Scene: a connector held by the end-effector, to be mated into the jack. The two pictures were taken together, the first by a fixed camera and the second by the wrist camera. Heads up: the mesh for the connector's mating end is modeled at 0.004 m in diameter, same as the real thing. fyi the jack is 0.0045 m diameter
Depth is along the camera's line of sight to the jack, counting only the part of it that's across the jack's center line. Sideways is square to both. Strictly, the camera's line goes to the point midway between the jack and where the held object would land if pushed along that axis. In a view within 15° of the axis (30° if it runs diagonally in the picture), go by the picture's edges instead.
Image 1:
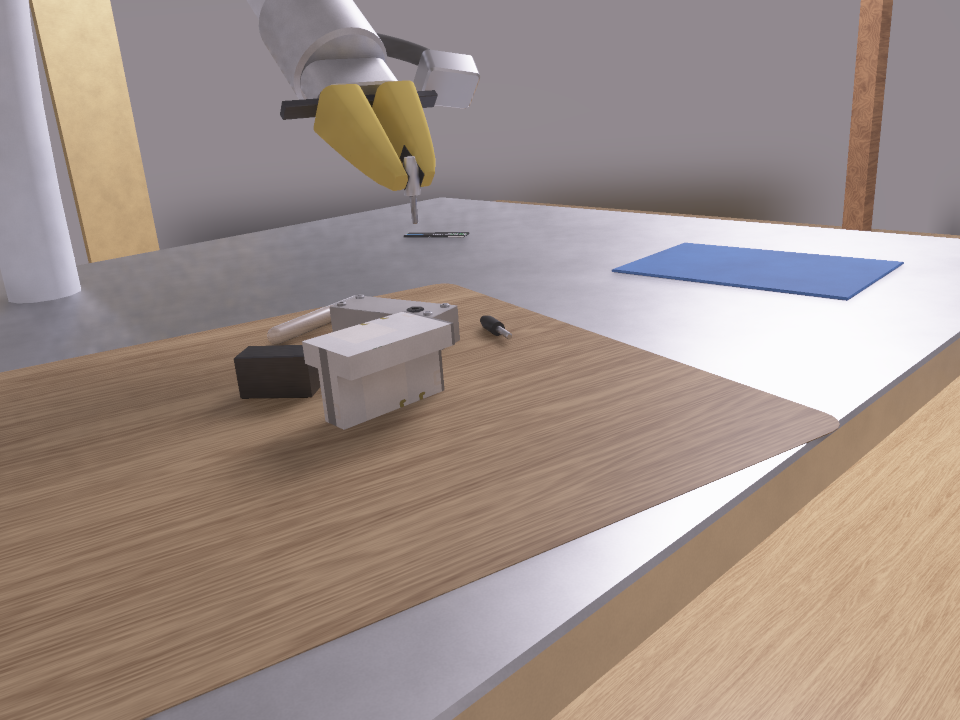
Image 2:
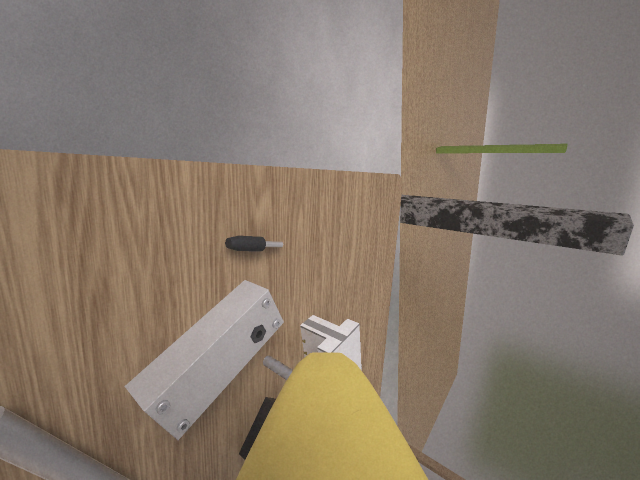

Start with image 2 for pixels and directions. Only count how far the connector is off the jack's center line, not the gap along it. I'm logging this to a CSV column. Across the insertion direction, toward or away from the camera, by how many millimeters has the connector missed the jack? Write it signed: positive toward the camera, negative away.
38.8
